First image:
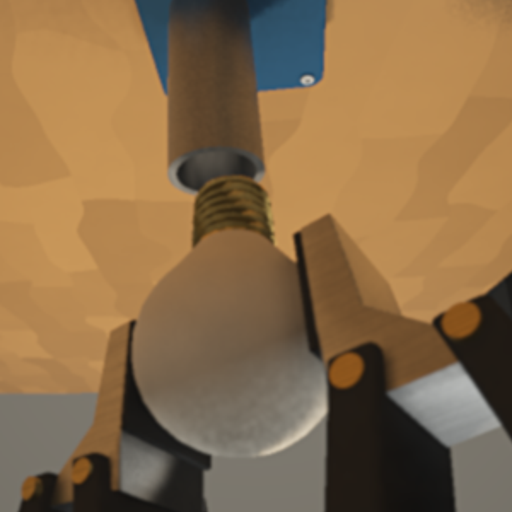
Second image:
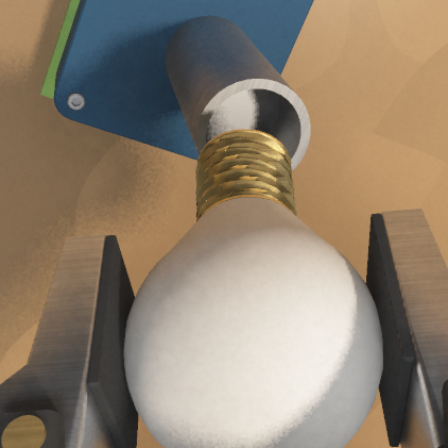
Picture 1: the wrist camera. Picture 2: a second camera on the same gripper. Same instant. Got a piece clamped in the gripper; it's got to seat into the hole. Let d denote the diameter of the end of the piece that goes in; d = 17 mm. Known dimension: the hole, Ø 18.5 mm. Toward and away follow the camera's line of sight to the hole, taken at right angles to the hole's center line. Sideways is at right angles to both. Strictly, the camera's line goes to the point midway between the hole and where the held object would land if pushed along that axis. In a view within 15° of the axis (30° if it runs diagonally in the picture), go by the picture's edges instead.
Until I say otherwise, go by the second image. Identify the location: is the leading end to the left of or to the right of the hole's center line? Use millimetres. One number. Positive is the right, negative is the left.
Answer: -4
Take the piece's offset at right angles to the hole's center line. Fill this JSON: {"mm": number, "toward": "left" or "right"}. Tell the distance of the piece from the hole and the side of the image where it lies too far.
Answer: {"mm": 4, "toward": "left"}
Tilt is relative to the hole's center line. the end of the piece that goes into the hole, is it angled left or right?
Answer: right
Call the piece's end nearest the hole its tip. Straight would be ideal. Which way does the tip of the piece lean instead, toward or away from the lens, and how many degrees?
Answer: Toward the lens, 13°
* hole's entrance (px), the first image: [216, 173]
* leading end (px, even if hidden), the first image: [232, 203]
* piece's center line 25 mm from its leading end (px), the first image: [235, 292]
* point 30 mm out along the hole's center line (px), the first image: [223, 298]
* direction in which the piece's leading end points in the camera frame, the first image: [-0.06, -0.72, 0.69]
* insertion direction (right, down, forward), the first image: [-0.08, -0.92, 0.39]
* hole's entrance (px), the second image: [254, 135]
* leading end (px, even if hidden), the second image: [243, 162]
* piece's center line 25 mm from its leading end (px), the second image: [249, 273]
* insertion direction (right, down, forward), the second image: [-0.22, -0.44, 0.87]
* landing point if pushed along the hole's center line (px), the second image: [233, 143]
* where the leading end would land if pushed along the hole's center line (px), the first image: [229, 165]
